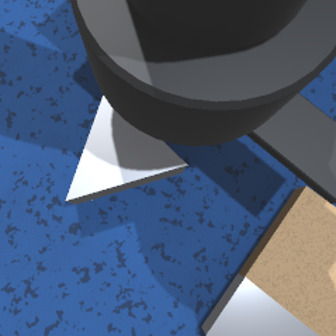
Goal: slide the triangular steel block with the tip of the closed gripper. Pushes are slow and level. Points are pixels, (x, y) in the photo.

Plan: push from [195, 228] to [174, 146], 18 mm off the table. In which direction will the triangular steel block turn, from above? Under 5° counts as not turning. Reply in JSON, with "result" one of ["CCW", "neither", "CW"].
{"result": "CCW"}
